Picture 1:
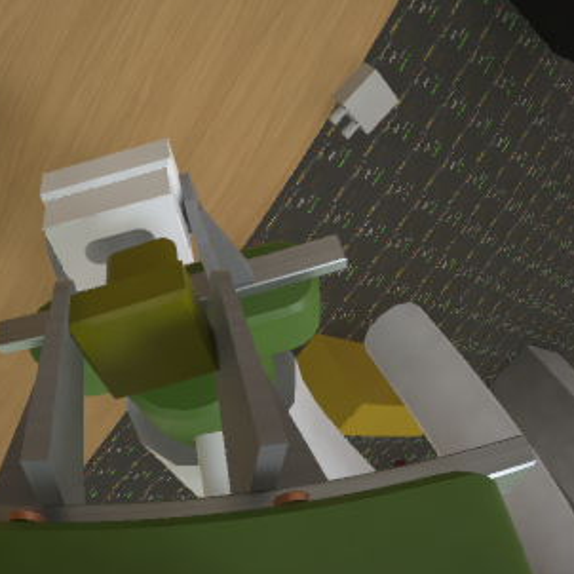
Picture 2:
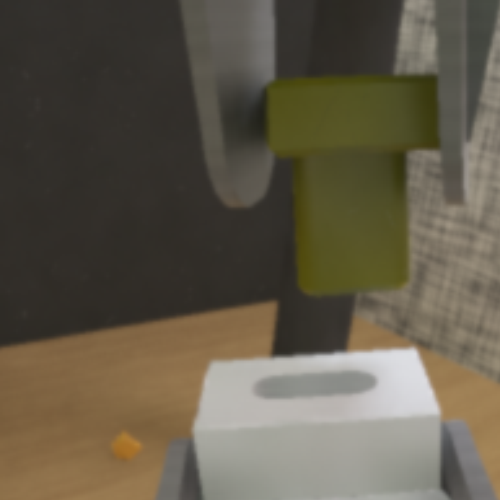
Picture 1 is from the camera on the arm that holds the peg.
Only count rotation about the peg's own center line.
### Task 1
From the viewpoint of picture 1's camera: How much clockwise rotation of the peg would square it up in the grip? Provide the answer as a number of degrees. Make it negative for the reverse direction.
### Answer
18
